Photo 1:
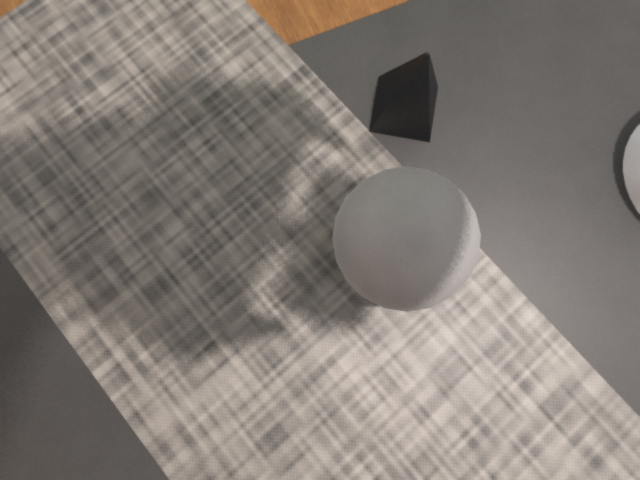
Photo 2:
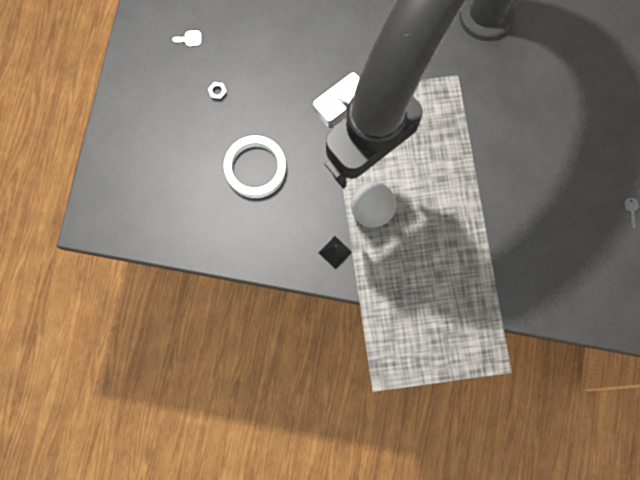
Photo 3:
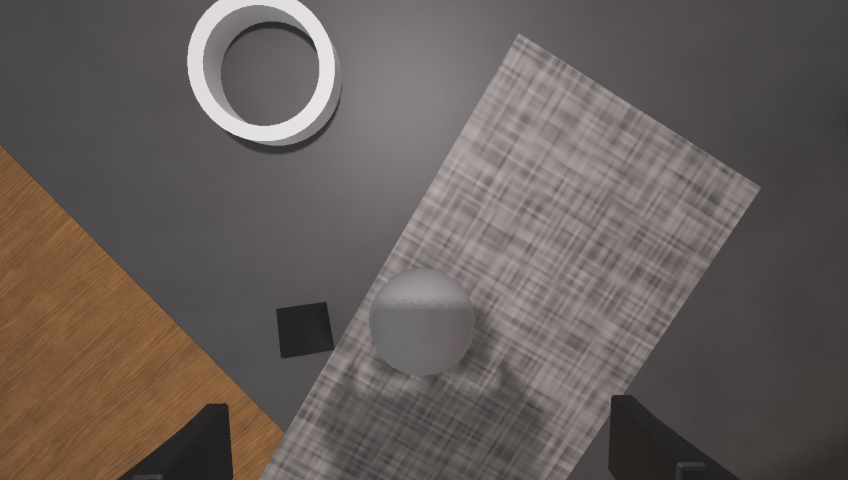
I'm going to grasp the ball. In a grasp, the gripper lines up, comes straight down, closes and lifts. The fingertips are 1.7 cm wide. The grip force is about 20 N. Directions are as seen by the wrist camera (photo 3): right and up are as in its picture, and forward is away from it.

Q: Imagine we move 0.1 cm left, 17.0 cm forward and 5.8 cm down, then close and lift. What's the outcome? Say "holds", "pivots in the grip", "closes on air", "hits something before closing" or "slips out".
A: closes on air
